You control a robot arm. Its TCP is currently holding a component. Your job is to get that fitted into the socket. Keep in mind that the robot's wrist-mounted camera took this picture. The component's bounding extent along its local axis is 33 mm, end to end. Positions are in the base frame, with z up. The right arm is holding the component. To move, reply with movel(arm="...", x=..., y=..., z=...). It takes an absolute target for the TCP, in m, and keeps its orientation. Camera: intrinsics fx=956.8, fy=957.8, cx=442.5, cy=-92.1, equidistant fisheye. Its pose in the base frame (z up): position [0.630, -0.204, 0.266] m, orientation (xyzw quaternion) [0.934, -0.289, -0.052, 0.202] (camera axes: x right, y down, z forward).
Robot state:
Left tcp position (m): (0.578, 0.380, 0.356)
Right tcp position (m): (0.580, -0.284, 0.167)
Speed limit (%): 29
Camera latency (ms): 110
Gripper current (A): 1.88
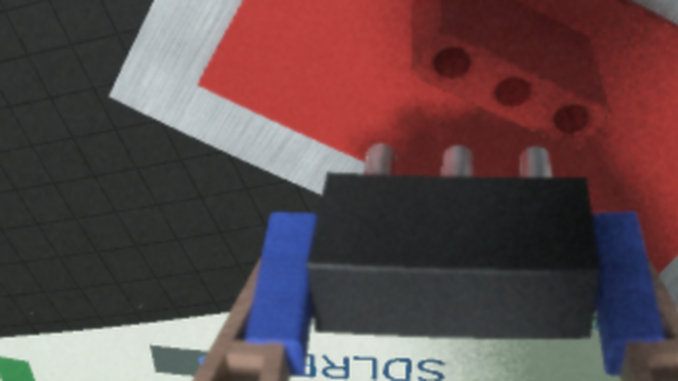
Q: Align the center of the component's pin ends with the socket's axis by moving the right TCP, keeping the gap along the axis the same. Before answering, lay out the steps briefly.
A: Now at (0.580, -0.284, 0.167)
Move by (0.009, -0.004, 0.000)
x: 0.580 + 0.009 = 0.589
y: -0.284 - 0.004 = -0.288
z: 0.167 + 0.000 = 0.167
Answer: movel(arm="right", x=0.589, y=-0.288, z=0.167)
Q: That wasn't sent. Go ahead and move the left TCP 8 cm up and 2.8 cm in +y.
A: movel(arm="left", x=0.578, y=0.408, z=0.436)
